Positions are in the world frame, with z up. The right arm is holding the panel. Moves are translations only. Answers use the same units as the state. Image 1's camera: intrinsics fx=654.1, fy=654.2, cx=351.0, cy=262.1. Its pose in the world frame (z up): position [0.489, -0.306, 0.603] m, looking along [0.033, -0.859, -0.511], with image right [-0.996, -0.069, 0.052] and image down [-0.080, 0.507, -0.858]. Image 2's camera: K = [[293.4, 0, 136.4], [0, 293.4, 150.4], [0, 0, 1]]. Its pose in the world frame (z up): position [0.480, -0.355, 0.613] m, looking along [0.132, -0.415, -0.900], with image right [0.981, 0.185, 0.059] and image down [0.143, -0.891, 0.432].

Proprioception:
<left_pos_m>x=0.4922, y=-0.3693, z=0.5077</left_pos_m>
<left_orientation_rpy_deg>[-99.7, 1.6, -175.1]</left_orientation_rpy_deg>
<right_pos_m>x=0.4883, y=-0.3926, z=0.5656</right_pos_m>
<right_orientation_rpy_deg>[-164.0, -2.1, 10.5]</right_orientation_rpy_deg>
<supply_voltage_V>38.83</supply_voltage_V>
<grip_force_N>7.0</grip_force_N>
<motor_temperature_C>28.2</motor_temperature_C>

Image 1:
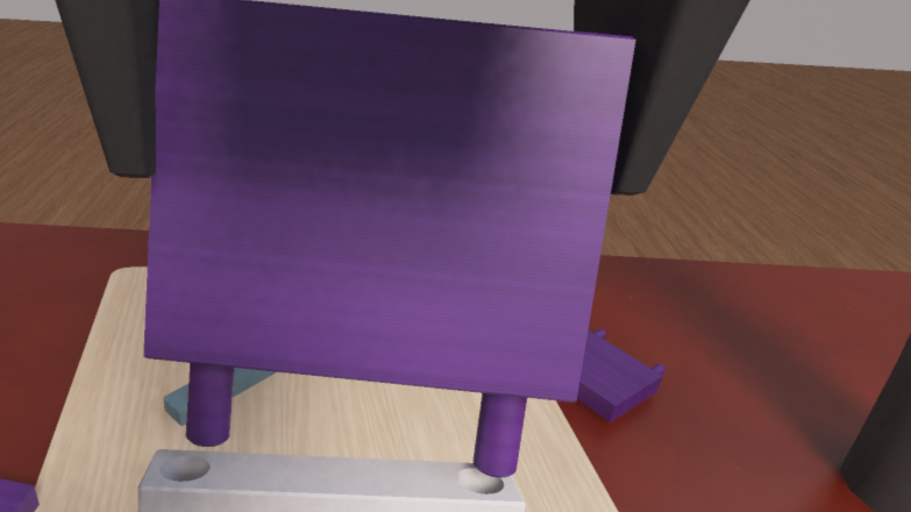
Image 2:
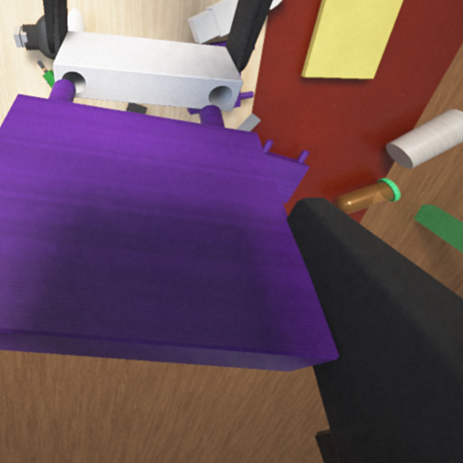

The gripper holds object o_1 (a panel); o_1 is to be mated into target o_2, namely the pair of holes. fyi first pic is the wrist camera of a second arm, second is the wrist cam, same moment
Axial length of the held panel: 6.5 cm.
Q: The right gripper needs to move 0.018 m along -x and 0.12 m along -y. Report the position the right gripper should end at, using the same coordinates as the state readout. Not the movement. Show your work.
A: Now at x=0.4883, y=-0.3926, z=0.5656
Move by x=-0.0180, y=-0.1200, z=0.0000
x: 0.4883 - 0.0180 = 0.4703
y: -0.3926 - 0.1200 = -0.5126
z: 0.5656 + 0.0000 = 0.5656
Answer: x=0.4703, y=-0.5126, z=0.5656

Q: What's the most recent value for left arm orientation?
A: [-99.7, 1.6, -175.1]

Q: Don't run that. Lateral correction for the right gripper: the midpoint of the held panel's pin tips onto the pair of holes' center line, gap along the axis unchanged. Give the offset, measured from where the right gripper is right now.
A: x=0.0022, y=0.0031, z=0.0010
